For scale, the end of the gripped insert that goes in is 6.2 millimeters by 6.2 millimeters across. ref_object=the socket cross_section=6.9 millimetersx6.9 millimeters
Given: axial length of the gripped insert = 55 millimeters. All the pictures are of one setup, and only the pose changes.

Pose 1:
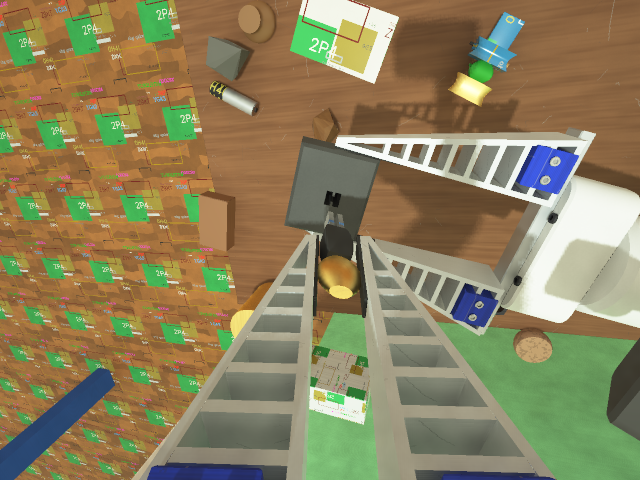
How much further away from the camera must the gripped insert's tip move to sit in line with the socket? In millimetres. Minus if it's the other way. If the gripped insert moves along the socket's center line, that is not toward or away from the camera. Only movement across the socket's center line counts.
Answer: -2.3
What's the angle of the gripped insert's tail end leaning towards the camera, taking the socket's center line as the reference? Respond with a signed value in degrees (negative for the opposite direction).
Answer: 0
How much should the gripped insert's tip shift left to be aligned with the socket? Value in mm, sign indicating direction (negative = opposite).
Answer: -0.3
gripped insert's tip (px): (333, 219)
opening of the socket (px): (332, 199)

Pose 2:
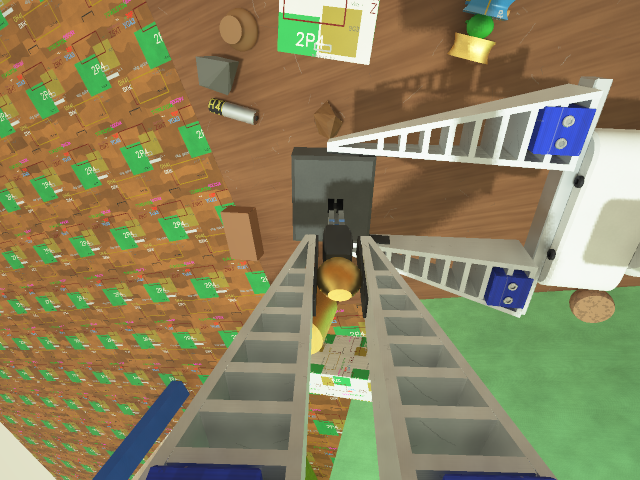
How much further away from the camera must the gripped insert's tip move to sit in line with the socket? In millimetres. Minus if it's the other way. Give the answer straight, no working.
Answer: 0.0
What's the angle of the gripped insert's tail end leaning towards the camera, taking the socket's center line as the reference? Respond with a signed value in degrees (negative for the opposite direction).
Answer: 0
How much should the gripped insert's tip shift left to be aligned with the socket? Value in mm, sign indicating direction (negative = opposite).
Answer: 0.0
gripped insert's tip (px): (335, 216)
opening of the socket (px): (335, 206)
